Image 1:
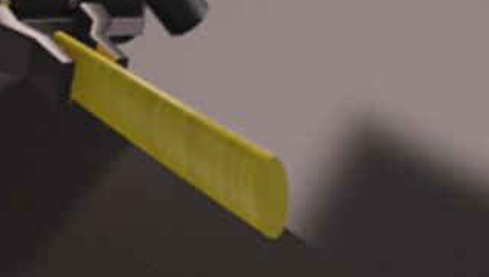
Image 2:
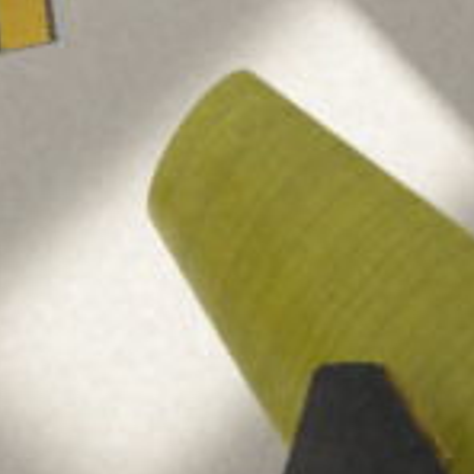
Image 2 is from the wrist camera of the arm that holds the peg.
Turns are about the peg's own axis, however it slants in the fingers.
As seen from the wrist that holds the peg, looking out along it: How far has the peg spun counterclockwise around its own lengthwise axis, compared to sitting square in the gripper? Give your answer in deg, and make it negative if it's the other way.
-25
